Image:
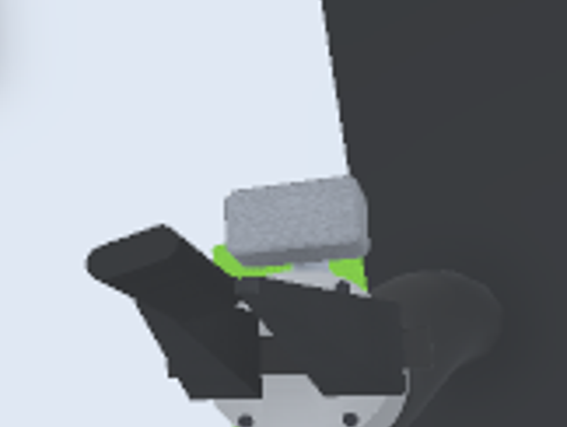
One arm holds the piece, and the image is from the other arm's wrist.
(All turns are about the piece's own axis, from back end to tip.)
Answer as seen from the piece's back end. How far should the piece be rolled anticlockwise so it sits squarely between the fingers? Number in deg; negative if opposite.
14
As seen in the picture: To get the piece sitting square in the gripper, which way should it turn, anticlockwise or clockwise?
Clockwise
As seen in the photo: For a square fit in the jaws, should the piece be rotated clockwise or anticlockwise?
Clockwise
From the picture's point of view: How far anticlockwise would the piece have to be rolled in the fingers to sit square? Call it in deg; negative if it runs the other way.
-14
